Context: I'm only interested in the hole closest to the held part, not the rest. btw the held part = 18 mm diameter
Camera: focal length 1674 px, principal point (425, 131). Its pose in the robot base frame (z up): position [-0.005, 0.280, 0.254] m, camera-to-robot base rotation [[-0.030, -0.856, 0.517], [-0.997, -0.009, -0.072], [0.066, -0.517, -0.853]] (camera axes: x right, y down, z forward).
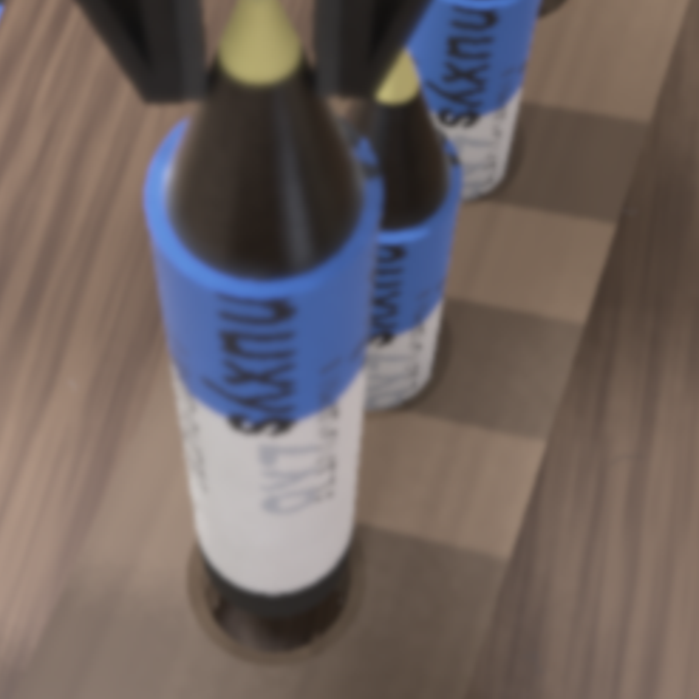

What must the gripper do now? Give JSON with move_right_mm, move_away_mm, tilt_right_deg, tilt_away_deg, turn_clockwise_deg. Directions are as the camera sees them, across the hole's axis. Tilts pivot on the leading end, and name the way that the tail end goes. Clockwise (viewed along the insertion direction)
{"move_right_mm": 0.0, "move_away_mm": -0.1, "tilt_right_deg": 0, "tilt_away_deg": 0, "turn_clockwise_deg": 0}
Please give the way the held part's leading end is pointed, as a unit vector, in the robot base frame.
[0.00, 0.00, -1.00]
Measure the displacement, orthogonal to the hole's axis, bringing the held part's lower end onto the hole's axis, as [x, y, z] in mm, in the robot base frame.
[-0.1, 0.0, 0.0]
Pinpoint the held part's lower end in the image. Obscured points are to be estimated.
(276, 545)
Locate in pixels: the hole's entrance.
(276, 574)
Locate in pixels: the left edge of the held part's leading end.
(209, 549)
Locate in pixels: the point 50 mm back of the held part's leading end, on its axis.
(270, 386)
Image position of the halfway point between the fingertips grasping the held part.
(260, 72)
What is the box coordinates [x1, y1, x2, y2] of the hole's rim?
[202, 502, 351, 649]
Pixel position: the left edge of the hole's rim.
(202, 578)
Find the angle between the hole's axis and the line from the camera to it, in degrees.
16°
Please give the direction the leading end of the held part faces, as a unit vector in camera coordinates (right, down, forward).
[-0.07, 0.52, 0.85]
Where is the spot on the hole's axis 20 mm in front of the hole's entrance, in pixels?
(275, 524)
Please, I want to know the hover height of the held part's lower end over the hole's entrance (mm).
12 mm
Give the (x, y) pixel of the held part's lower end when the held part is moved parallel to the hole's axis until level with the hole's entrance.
(276, 573)
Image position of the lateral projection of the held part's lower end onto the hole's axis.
(276, 546)
